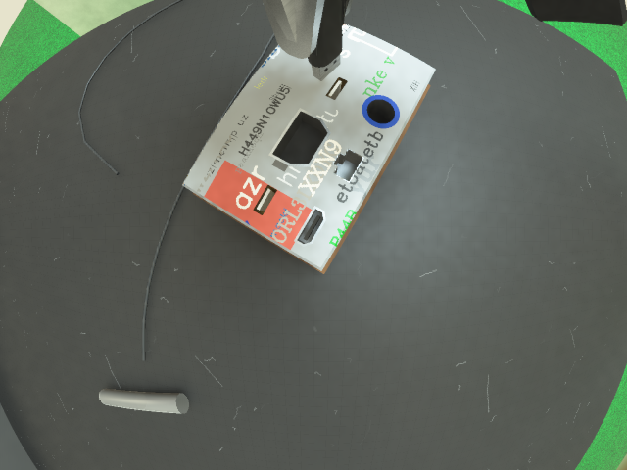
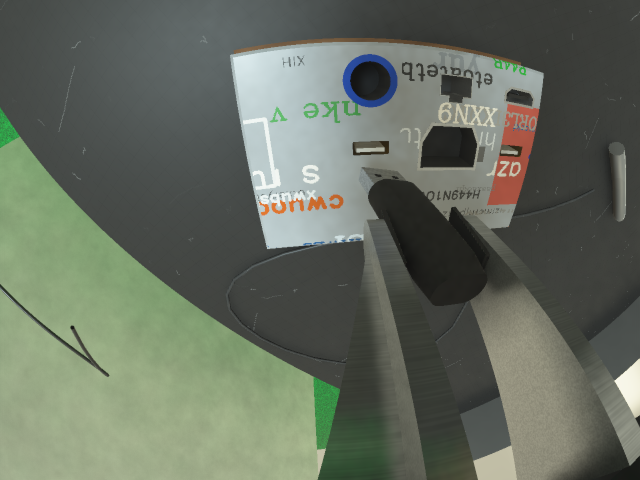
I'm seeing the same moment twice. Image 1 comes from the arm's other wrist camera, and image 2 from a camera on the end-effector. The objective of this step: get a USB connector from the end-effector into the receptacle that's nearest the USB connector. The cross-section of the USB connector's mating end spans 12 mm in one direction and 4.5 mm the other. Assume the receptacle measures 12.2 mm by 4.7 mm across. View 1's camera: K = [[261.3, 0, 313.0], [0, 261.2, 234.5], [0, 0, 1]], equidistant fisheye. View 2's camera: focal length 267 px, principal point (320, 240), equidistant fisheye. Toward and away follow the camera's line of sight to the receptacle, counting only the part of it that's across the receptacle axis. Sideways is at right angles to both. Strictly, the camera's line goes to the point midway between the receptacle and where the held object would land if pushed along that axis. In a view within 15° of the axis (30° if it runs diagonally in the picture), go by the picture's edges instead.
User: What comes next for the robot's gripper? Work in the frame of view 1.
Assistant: Swing the USB connector's tail end 3.2 deg right and 4.3 deg to the far side, pivoting on its tip. Turn it 11.8 deg counterclockwise, as seen from its tail end. Move the USB connector 4.5 mm right and 2.5 mm to the near side. Then push it straight in.

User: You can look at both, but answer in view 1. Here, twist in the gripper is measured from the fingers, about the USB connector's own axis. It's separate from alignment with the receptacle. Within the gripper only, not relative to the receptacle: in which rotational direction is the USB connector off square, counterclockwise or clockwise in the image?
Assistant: Clockwise

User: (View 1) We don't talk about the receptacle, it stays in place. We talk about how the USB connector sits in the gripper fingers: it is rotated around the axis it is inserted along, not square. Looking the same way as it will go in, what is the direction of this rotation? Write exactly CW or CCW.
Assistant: CW
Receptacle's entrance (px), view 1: (336, 88)
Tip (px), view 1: (327, 69)
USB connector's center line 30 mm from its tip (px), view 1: (321, 24)
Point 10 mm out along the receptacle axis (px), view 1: (337, 76)
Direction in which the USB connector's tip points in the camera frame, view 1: [0.10, -0.08, 0.99]
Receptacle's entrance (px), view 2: (371, 148)
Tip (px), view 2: (378, 175)
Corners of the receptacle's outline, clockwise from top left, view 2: (352, 142), (389, 140), (388, 154), (352, 155)
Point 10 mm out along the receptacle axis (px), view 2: (378, 158)
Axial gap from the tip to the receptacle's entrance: 10.8 mm
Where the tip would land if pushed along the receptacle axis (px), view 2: (370, 162)
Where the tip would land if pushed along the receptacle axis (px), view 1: (326, 83)

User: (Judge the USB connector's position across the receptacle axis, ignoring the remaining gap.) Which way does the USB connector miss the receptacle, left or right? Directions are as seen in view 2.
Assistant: left
